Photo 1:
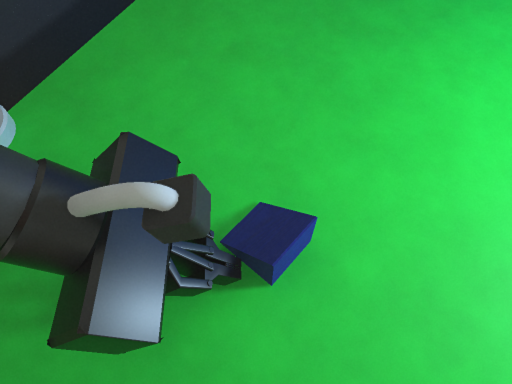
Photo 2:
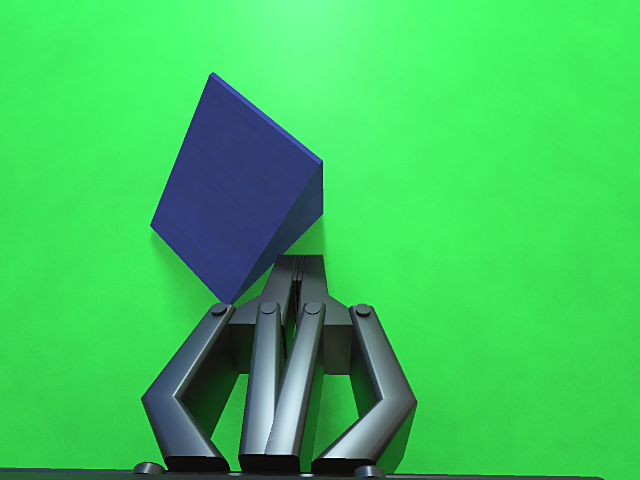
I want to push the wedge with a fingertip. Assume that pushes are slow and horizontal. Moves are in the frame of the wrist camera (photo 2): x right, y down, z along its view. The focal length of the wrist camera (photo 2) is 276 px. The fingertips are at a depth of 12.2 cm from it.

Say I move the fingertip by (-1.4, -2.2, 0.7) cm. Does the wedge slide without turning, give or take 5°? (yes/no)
yes

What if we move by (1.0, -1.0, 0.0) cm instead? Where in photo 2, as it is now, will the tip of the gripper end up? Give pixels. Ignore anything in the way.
(323, 254)

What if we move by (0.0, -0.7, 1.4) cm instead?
(303, 259)

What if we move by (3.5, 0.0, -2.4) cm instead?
(395, 285)
